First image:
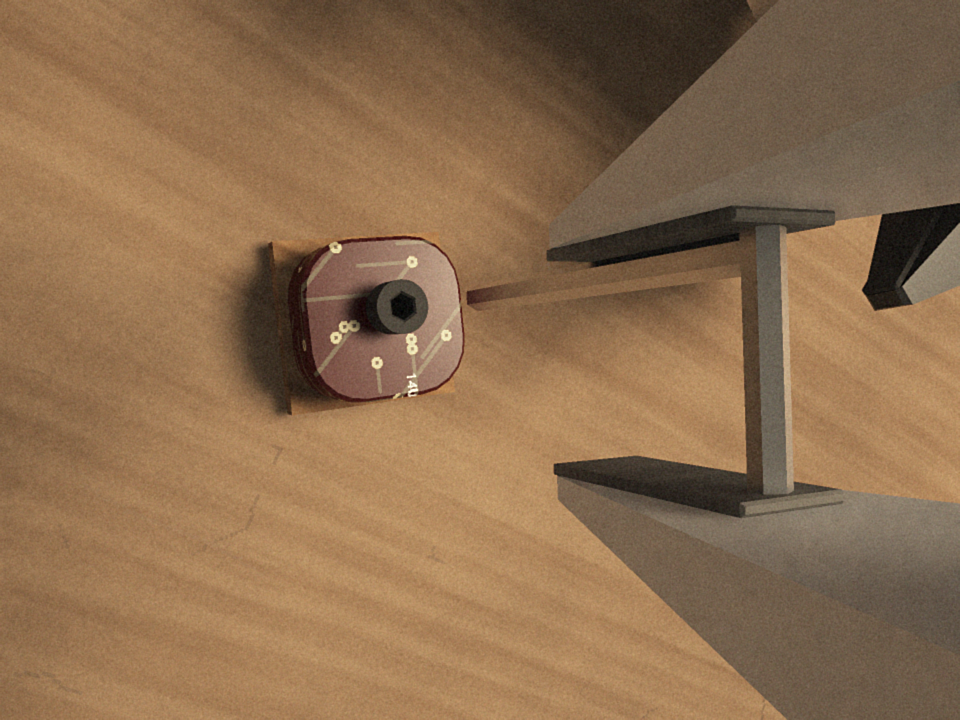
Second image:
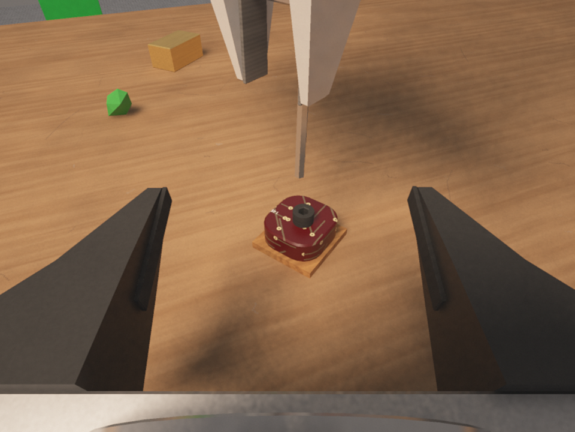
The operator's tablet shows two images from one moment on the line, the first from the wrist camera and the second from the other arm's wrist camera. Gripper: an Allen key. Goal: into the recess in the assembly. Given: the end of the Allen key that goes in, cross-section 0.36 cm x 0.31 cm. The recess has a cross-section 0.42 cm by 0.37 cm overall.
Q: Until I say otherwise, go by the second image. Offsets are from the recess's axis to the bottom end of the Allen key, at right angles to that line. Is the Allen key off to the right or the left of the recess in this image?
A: The left
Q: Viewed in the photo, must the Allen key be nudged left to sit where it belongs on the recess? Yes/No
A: No
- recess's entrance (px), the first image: x=403, y=306
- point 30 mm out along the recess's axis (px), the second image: x=305, y=144
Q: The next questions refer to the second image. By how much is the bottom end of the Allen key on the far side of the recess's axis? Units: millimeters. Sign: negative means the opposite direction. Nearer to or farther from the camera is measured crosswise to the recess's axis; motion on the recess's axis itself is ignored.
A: -2.9
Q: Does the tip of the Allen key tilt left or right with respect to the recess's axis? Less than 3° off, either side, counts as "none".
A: none
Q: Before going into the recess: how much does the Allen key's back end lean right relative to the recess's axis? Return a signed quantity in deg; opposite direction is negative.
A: 1
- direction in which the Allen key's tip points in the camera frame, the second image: [-0.02, 0.74, 0.68]
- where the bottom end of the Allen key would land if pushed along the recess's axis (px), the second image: x=298, y=215
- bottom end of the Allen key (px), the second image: x=299, y=175
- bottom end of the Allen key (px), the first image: x=476, y=298
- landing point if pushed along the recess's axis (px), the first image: x=423, y=304
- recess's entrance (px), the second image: x=303, y=210
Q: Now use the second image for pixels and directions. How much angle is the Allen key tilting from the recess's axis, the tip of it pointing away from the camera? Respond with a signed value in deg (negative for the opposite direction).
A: 0
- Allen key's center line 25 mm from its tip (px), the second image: x=302, y=110
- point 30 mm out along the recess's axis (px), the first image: x=489, y=295
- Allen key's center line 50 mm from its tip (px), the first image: x=723, y=257
